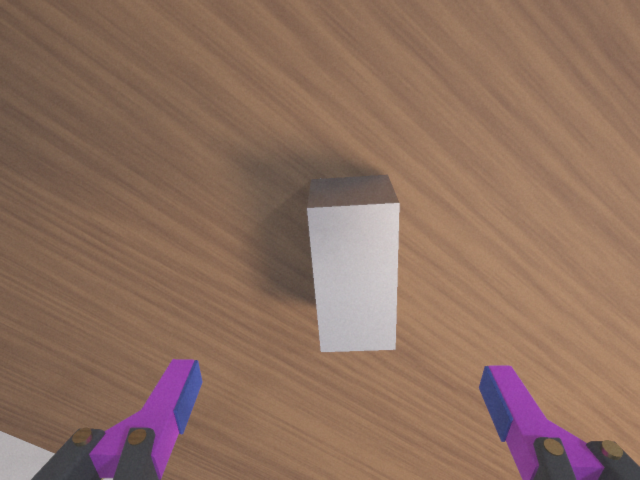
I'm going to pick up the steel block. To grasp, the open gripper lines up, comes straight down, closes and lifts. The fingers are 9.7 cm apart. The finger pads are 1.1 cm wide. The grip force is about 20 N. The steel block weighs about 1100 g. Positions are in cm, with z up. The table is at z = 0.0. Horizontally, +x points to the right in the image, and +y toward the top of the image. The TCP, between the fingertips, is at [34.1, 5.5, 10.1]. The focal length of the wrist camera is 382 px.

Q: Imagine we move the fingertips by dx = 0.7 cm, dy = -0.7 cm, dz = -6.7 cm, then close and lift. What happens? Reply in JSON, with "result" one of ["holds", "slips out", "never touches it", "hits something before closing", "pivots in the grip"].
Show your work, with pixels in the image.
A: Open fingertips: [256, 280] and [447, 282]
Their height above the table: 3.4 cm
Way in: clear.
The fingers overlap it by 0.5 cm from their tips.
Width at the pads: 4.1 cm
Once gripped, the pads press on it head-on.
Weight: about 1100 g
Center of mass: [353, 265], 0.1 cm horizontally from the middle of where it's gripped
The pads can hold that.
Answer: {"result": "holds"}

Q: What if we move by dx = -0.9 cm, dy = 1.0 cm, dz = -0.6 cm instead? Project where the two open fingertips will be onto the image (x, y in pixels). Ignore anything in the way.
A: [175, 338] and [454, 343]

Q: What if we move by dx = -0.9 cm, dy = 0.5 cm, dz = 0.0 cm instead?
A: [171, 359] and [456, 365]
